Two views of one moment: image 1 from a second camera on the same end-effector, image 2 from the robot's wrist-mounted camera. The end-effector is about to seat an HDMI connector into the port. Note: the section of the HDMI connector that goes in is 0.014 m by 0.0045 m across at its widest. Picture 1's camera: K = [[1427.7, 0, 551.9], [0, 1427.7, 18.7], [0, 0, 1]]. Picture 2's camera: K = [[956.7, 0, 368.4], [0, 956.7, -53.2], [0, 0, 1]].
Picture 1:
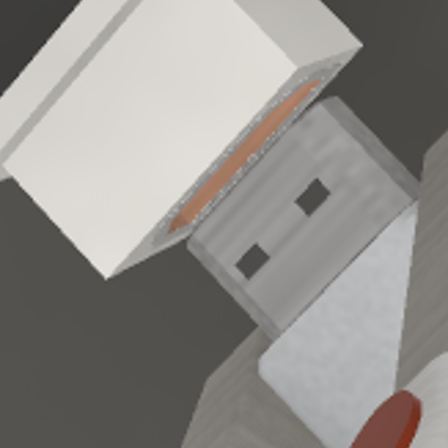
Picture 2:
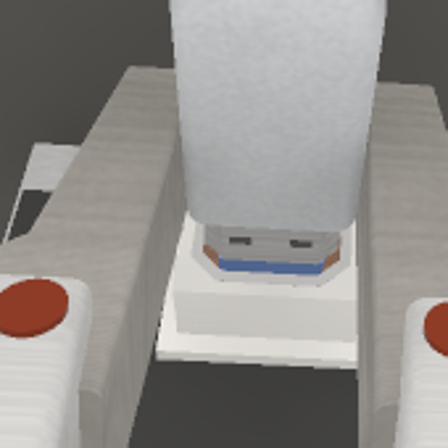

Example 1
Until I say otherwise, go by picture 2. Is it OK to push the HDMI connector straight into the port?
Yes. It's lined up and straight, so guide it straight in.
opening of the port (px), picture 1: (237, 159)
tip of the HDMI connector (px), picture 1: (252, 172)
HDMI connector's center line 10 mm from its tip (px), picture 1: (358, 285)
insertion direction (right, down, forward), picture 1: [-0.70, -0.71, 0.10]
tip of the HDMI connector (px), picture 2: (272, 243)
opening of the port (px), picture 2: (272, 250)
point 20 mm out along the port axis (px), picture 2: (275, 143)
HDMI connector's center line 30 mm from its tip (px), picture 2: (278, 64)
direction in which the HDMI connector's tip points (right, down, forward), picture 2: [-0.09, 0.72, 0.69]
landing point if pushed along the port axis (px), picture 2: (271, 249)
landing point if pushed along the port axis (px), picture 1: (239, 158)
